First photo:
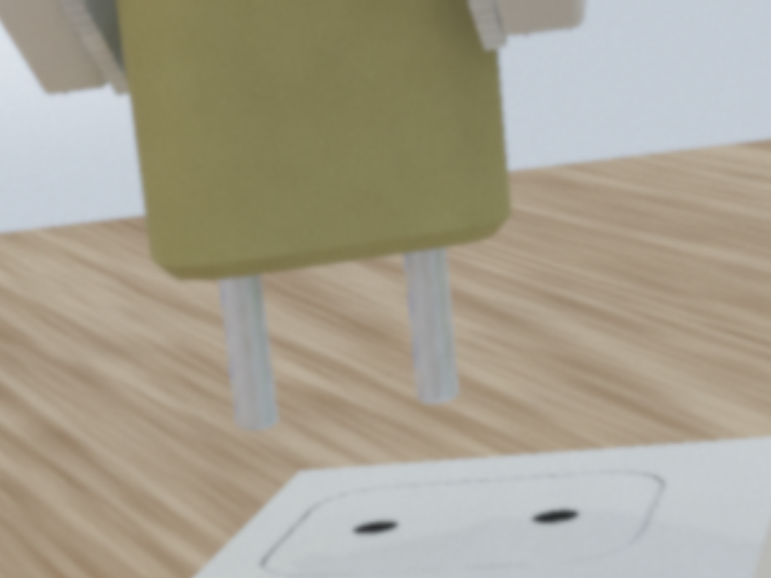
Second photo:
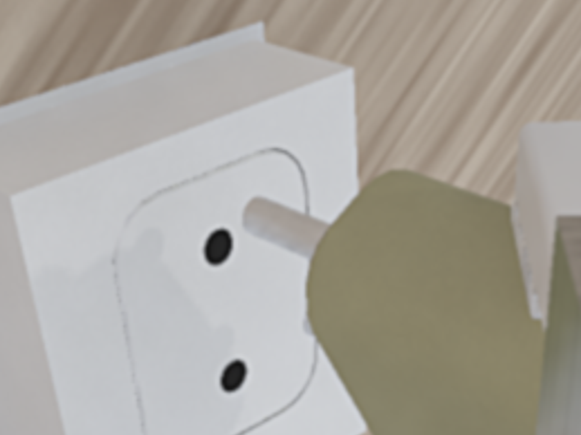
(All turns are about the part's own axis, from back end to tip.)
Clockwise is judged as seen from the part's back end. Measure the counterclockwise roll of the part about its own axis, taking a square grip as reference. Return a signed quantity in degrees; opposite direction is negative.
27
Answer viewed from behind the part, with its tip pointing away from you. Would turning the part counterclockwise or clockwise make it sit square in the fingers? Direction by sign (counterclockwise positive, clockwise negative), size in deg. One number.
-27
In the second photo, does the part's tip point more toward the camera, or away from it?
Away
